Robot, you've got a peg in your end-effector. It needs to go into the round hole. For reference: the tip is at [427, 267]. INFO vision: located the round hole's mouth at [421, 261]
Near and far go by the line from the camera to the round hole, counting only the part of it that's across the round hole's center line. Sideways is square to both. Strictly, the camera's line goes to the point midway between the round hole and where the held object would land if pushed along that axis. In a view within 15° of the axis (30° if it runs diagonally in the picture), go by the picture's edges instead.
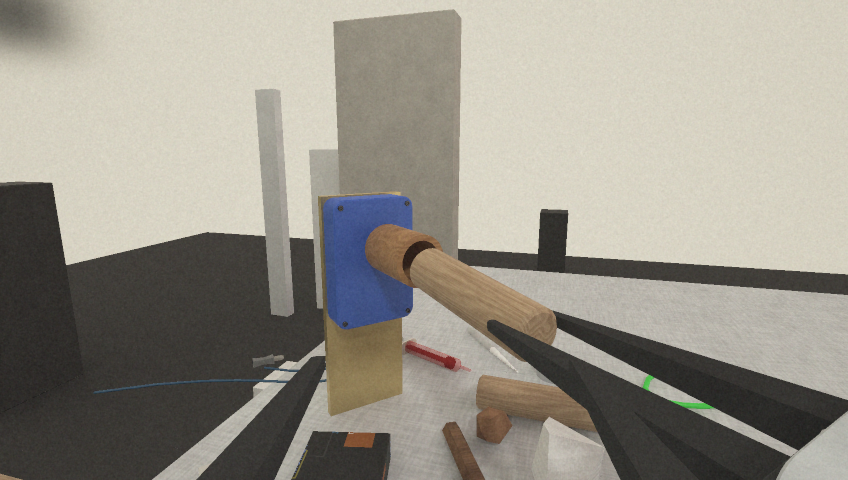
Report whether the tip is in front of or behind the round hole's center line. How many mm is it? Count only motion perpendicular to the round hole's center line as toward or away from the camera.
1.2 mm behind
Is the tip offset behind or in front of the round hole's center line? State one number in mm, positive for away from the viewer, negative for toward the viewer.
1.2
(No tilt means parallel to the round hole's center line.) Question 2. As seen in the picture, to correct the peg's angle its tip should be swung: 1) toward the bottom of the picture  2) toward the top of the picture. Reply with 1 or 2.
1
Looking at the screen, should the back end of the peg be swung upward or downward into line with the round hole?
upward
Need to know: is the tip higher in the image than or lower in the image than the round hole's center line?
lower
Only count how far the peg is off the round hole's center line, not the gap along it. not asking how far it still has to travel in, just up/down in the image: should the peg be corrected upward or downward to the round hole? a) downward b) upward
b
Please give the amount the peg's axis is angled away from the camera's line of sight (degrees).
37
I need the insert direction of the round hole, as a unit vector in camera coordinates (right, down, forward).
[-0.51, -0.17, 0.84]
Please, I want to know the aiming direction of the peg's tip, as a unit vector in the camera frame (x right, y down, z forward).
[-0.50, -0.26, 0.83]
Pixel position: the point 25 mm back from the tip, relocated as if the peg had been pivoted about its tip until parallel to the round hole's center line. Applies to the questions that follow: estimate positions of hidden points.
[448, 277]
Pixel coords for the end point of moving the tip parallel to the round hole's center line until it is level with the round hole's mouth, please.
[421, 265]
